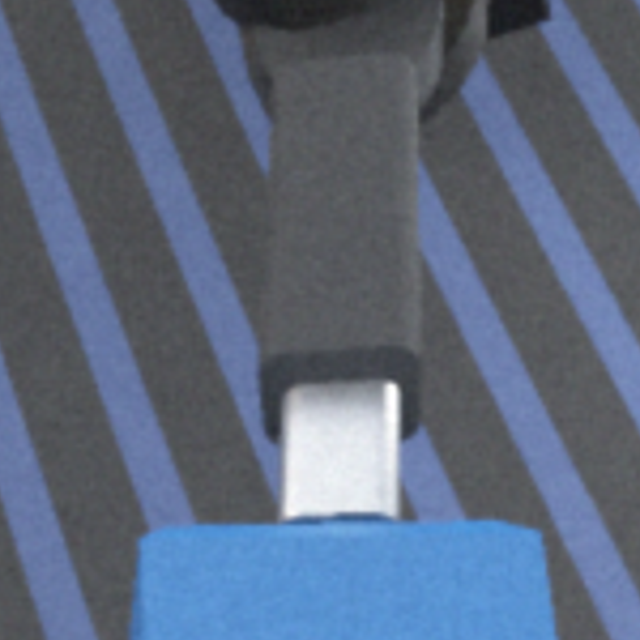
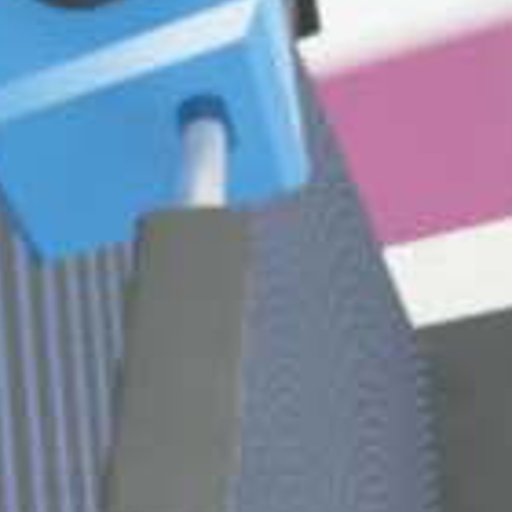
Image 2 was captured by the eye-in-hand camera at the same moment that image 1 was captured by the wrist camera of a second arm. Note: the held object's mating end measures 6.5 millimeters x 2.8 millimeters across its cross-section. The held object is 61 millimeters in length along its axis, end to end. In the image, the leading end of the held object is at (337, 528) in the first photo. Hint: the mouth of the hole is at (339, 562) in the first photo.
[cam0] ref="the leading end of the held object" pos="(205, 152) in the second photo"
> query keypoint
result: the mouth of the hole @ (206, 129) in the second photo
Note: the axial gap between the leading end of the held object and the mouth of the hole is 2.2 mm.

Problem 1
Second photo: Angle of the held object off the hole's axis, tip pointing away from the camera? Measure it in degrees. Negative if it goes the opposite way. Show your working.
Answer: If it were straight, the held object would be seen about 50° from end-on
It's seen about 45° from end-on
Its rear end leans 50 - 45 = 5° towards the camera, so its tip points away from the camera
Final answer: 5
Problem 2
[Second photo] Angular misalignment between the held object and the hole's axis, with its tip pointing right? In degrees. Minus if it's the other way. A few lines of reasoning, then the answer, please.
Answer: Tip at (205, 152)
20 mm back along its center line: (181, 378)
If it were straight, that would be at (232, 389)
The difference has a component of 49.3 px left
At about 15.19 px/mm, that's 49.3 / 15.19 = 3.2 mm
Its rear end leans asin(3.2 / 20) = 9° that way, so its tip points right
Final answer: 9
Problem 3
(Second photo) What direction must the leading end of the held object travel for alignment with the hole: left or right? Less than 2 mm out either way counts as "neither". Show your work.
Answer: Tip at (205, 152), hole at (206, 129)
Gap along the axis ≈ 2.2 mm
Pushed straight in, it lands at (202, 129)
Its miss has a component of 3.1 px left
Scale that way ≈ 14.17 px/mm
Offset = 3.1 / 14.17 = 0.2 mm
Final answer: neither
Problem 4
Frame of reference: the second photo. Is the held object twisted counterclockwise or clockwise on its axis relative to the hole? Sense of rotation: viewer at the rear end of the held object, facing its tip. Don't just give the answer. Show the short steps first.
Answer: Across its tip, its midline runs from (186, 153) to (225, 152)
Matched to the hole, that would run from (186, 156) to (224, 149)
So it's rolled about 11° clockwise
Final answer: clockwise
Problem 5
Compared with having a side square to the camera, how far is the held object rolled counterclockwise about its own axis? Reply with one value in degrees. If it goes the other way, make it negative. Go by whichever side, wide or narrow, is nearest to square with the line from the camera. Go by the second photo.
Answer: 6
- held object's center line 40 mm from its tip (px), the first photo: (346, 46)
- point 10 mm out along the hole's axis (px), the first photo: (325, 402)
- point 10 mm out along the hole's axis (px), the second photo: (219, 241)
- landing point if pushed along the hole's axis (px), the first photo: (340, 564)
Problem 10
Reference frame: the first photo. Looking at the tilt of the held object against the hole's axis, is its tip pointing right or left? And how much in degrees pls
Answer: left, 5 deg
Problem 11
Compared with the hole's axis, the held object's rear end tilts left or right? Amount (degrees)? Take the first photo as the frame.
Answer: right, 5 deg
